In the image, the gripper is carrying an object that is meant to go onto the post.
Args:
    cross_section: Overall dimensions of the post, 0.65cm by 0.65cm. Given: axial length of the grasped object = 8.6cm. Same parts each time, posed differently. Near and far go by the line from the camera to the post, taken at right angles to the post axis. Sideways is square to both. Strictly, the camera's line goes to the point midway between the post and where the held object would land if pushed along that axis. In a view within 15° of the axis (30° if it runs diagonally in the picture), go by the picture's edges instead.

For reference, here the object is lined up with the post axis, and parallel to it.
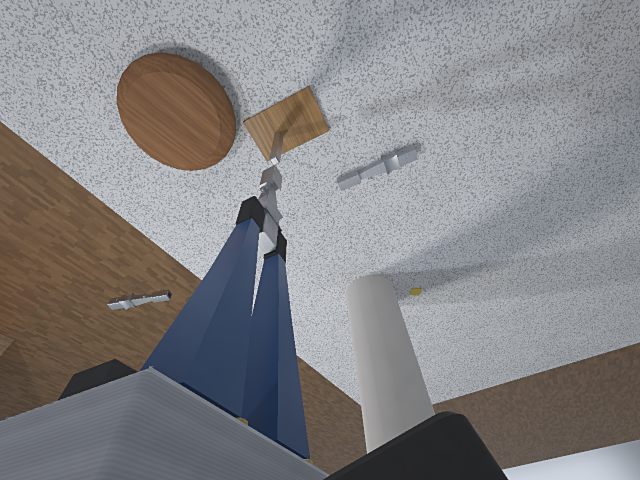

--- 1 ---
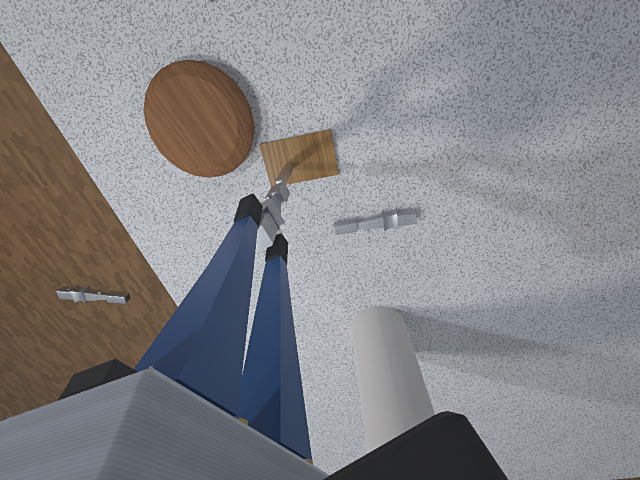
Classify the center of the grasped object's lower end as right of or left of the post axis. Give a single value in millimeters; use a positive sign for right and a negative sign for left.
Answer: 3.3

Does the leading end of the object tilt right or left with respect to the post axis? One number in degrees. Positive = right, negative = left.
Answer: -1

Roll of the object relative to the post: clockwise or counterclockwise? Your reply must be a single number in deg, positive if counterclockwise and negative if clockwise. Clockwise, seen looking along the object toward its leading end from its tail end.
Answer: 14

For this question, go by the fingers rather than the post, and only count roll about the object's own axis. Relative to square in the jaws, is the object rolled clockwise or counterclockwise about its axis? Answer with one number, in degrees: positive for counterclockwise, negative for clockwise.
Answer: 0

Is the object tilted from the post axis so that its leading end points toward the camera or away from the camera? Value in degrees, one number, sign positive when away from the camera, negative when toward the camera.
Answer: 1

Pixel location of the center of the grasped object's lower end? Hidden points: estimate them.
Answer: (280, 190)

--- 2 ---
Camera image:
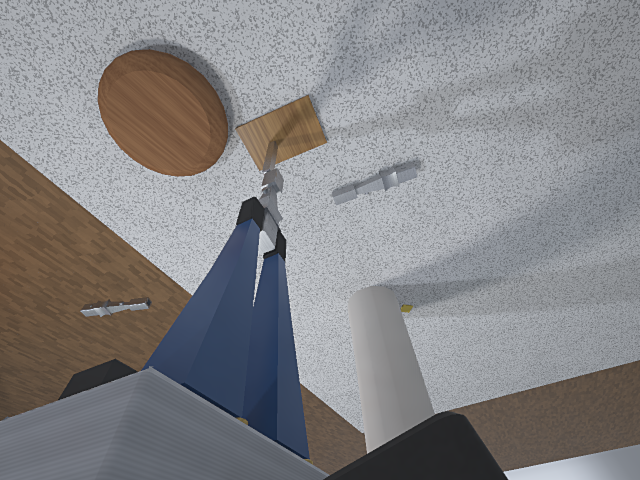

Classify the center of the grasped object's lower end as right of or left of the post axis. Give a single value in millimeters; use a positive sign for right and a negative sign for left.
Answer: 5.3

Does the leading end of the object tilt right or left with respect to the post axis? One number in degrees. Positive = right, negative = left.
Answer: 2

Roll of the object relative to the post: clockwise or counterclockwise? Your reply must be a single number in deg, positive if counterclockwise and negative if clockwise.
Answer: 0

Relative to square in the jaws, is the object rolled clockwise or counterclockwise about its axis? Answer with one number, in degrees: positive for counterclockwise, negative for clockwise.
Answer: -3

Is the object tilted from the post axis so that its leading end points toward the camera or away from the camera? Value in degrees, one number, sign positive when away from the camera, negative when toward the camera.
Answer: 2

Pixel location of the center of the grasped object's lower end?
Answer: (274, 176)

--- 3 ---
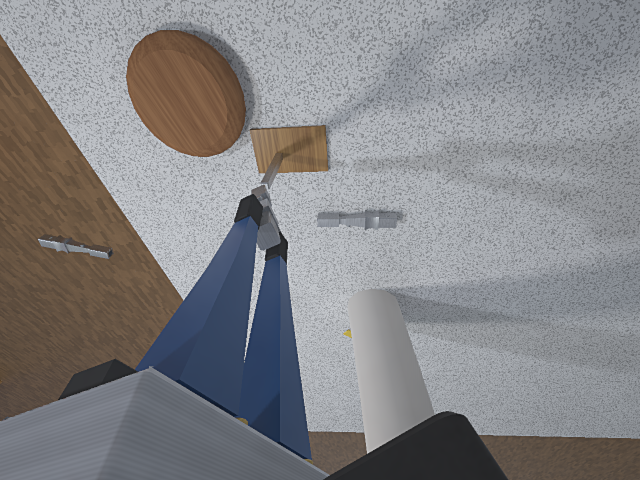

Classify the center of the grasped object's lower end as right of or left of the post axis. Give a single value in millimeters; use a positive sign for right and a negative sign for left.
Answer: -0.6

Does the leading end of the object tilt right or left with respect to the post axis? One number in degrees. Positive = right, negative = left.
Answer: -8

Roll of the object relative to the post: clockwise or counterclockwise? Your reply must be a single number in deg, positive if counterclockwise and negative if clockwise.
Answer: 15

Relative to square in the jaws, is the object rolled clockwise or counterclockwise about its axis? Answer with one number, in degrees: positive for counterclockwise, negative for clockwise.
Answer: -8

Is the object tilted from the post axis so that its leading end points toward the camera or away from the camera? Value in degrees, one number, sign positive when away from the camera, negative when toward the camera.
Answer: 20

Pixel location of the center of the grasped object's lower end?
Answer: (260, 193)

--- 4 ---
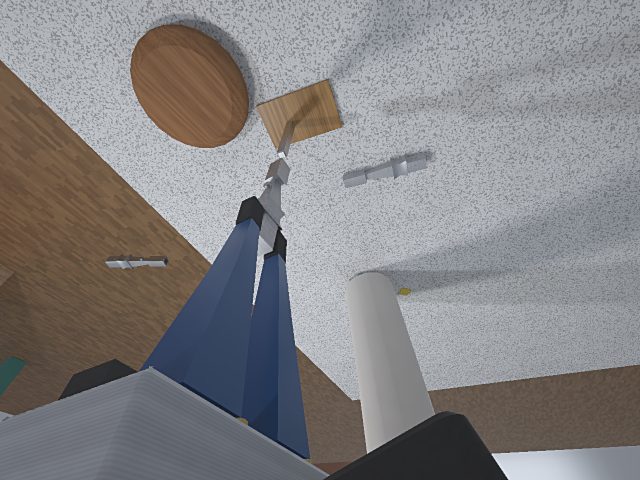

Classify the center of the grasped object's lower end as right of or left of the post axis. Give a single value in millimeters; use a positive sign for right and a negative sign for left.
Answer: 1.4

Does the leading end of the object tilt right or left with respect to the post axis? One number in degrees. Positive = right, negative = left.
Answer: 0

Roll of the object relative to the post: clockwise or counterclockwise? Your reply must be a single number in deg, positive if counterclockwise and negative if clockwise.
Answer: 11

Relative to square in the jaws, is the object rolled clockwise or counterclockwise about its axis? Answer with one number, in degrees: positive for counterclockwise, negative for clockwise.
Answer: 5

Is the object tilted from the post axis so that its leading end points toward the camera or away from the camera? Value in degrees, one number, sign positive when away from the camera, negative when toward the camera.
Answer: 0

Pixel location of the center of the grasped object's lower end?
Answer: (280, 166)
